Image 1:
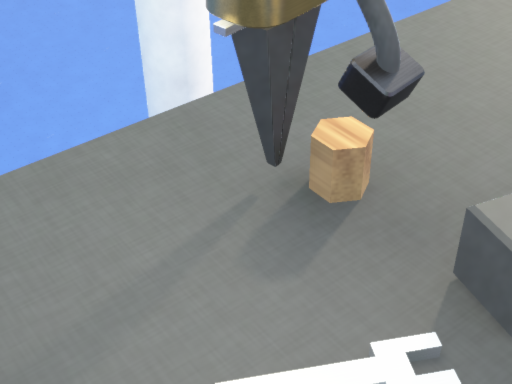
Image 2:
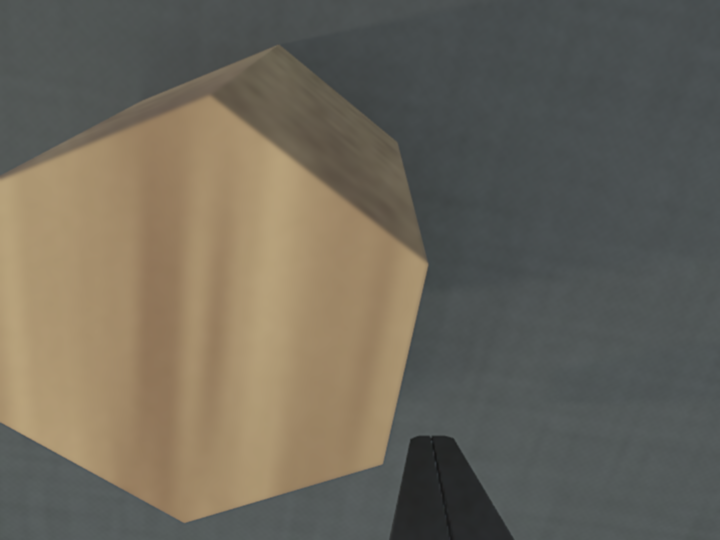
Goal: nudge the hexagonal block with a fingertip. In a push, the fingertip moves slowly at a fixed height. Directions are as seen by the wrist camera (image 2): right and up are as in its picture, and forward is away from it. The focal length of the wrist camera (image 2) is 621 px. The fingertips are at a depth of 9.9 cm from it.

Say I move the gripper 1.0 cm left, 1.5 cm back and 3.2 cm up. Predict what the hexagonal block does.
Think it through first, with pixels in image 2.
The push goes from (430, 450) to (371, 248).
In image 2, it goes mostly up.
The center of mass is at (238, 247). Projected to the push's height, it's at (249, 223).
The push's line passes right of the center of mass.
Pushing up, right of the center of mass, turns it counterclockwise.
Answer: It slides, and turns counterclockwise by about 25° (seen from above).

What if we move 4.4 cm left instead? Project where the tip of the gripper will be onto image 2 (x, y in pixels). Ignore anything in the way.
(152, 450)
